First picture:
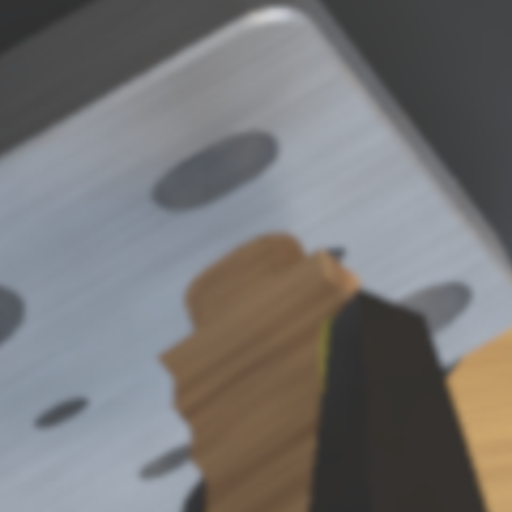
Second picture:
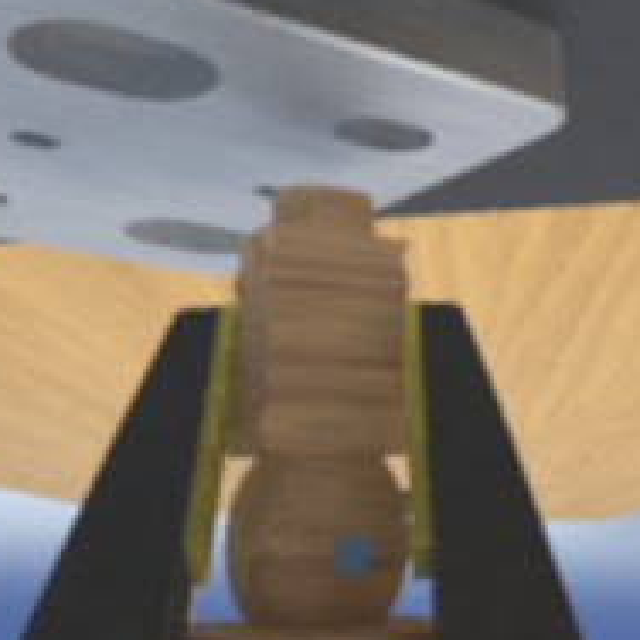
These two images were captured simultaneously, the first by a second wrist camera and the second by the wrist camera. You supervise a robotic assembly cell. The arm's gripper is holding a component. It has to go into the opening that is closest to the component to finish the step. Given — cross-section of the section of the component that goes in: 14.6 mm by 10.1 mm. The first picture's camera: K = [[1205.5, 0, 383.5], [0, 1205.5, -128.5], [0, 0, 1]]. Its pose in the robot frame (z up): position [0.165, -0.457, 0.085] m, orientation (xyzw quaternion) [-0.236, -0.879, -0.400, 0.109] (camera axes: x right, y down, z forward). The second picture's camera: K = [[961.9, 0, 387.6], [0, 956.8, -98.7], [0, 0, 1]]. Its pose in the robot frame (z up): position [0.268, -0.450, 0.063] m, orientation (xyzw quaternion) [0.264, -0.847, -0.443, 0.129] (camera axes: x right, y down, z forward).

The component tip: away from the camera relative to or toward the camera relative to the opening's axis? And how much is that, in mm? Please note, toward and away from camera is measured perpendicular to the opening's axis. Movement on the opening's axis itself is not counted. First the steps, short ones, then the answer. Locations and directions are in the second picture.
The second picture: tip at [323, 196], opening at [383, 135]
The first picture: tip at [241, 269], opening at [216, 171]
Let g be the gap along the axis, d the offset away from the second picture's camera, and s the offset to the right in the second picture
s ≈ -8.0 mm
In the second picture it looks 8.5 mm out along the axis: 0.93 g + 0.36 d + 0.01 s = 8.5
In the first picture it looks -1.0 mm across the axis (right is positive): 0.74 d + 0.67 s = -1.0
Solving: g = 6.9 mm, d = 5.9 mm
=> 5.9 mm away
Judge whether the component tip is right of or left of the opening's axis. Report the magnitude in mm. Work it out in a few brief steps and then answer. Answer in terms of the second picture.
Tip at [323, 196], opening at [383, 135]
Gap along the axis ≈ 6.9 mm
Pushed straight in, it lands at [326, 148]
Its miss has a component of 56.6 px left
Scale that way ≈ 7.11 px/mm
Offset = 56.6 / 7.11 = 8.0 mm
=> 8.0 mm left
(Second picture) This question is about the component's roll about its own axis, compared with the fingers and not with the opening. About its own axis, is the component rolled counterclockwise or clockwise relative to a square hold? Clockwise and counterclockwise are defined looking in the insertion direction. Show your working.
Across its tip, its midline runs from [279, 189] to [366, 203]
Square in the fingers, that would run from [274, 197] to [373, 195]
So it's rolled about 31° clockwise
=> clockwise
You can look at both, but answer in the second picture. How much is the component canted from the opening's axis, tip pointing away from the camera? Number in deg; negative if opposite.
-2
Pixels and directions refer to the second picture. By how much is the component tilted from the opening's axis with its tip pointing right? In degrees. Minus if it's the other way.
-2
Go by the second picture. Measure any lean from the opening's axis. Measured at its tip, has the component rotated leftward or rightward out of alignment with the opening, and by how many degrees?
Leftward, 2°
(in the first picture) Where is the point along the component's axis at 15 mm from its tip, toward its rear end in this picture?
[291, 391]
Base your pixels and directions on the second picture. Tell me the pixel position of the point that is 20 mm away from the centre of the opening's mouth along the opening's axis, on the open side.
[380, 286]
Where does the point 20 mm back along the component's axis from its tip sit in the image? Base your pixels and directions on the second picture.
[320, 353]
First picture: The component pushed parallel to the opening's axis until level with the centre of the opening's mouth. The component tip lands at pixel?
[223, 217]
